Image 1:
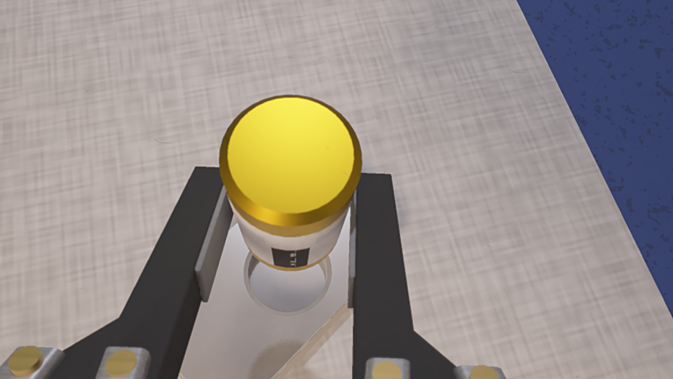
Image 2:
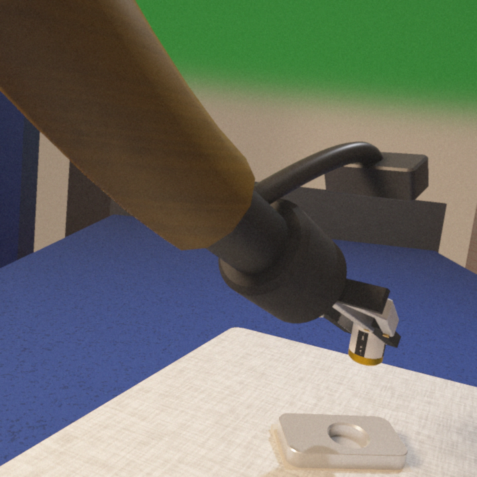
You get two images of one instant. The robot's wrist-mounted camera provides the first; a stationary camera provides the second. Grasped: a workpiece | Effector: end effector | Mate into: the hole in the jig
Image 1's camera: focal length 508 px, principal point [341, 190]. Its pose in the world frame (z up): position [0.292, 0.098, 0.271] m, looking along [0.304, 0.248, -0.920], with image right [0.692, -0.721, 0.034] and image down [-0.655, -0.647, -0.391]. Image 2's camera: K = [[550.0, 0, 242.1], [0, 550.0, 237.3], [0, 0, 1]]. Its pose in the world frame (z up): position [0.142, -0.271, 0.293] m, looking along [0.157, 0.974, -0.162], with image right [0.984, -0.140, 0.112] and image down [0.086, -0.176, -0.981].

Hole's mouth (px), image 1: [288, 271]
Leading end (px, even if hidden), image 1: [291, 223]
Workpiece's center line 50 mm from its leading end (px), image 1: [291, 153]
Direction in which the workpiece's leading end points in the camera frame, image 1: [-0.09, 0.33, 0.94]
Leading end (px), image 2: [364, 358]
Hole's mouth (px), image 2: [348, 434]
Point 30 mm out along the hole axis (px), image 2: [354, 403]
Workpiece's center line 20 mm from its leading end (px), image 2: [369, 336]
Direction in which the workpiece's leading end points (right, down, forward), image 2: [-0.12, 0.96, 0.24]
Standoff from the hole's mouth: 72.1 mm
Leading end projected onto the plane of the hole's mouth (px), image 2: [349, 435]
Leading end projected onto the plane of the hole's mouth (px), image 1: [290, 270]
